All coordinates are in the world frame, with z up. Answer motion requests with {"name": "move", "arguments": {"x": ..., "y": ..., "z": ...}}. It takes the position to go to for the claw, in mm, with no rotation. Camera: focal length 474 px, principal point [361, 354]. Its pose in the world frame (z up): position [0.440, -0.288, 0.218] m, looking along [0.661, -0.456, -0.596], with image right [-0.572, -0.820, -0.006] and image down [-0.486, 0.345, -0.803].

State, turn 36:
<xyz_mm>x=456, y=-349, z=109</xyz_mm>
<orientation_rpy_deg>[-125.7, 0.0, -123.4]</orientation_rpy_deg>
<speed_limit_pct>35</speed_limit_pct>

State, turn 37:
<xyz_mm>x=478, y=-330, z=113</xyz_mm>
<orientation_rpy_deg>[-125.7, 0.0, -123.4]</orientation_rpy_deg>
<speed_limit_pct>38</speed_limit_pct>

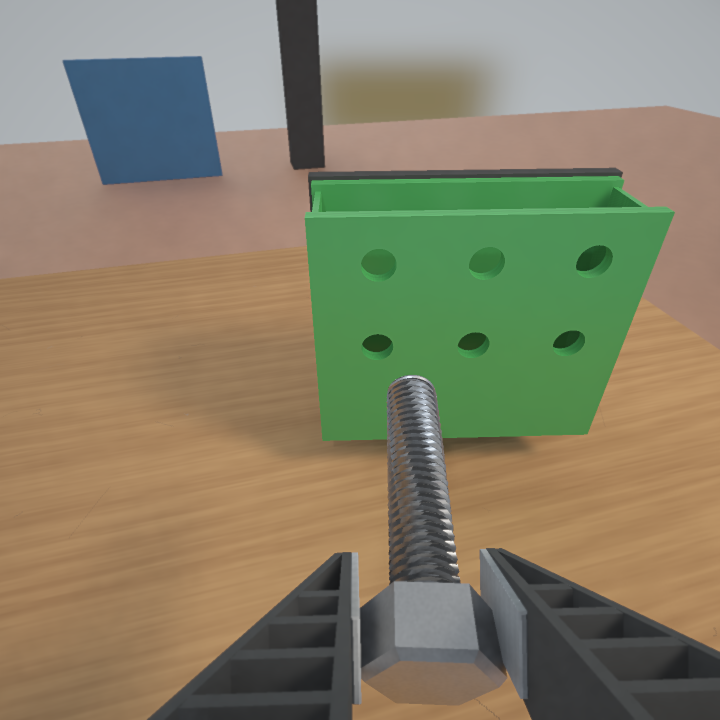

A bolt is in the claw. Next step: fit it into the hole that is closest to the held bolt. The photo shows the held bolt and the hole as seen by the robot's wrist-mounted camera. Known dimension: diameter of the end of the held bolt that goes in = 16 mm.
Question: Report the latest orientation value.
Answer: [-125.7, 0.0, -123.4]
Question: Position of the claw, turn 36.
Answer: x=456, y=-349, z=109
